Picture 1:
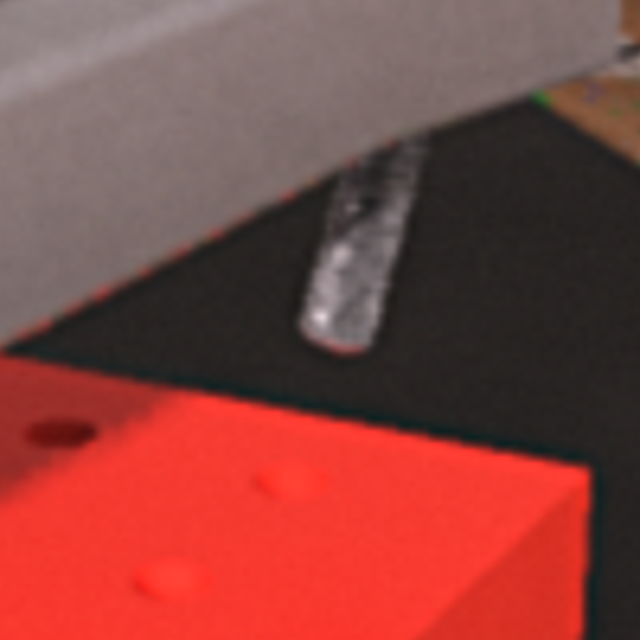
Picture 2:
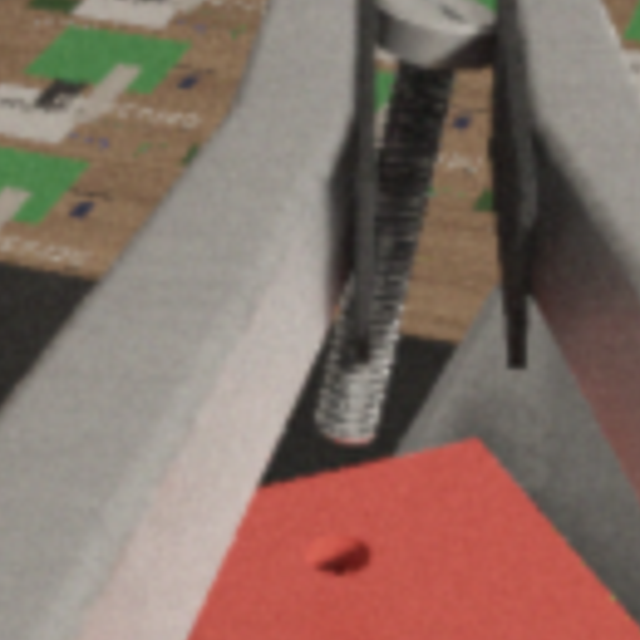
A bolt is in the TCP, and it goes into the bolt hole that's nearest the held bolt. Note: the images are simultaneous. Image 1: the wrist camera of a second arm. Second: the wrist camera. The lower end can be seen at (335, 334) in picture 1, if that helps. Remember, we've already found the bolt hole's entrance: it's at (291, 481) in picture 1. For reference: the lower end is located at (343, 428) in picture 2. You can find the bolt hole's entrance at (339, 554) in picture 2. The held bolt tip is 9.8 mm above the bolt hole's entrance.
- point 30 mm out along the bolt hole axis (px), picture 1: (298, 54)
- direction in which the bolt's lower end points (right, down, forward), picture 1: [-0.20, 0.84, 0.51]
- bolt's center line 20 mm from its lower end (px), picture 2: (397, 197)
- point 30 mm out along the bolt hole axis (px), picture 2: (346, 229)
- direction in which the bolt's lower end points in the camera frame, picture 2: [-0.20, 0.96, 0.18]
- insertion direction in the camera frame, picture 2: [-0.02, 0.95, 0.32]
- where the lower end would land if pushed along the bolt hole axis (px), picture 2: (341, 527)
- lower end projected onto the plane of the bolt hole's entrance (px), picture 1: (332, 468)
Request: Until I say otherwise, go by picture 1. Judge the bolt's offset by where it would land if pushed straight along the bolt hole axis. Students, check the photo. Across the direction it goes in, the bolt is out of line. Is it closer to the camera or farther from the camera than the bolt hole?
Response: Farther
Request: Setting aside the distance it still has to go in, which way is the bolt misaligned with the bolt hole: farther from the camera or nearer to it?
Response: Farther
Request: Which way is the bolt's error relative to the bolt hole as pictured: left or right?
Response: Right
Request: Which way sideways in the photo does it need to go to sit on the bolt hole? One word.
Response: left
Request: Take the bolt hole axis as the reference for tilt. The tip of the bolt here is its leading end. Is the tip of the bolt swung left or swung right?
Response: It's swung left.
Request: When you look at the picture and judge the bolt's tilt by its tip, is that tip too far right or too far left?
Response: The tip is too far left.
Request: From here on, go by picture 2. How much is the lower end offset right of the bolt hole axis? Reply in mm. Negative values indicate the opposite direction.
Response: 0.1
